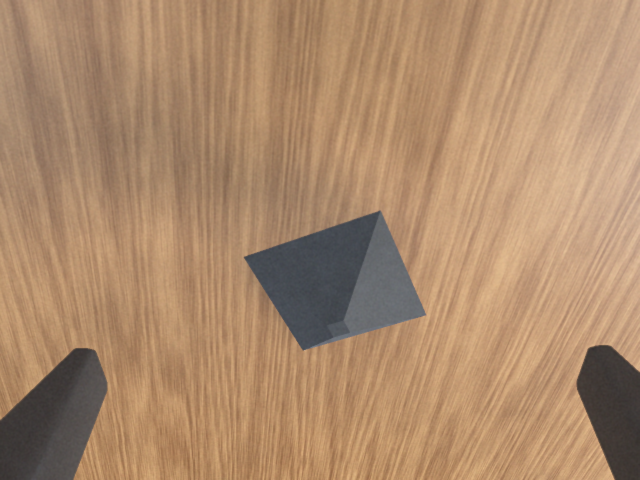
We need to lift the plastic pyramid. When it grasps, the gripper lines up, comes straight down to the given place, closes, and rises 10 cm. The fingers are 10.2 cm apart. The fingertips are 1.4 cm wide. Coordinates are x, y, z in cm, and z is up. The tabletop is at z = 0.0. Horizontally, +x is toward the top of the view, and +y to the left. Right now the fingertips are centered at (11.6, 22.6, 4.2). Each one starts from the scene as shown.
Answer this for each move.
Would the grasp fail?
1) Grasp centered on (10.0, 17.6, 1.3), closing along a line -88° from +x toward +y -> Yes
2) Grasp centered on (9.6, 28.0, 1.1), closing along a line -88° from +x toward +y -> Yes
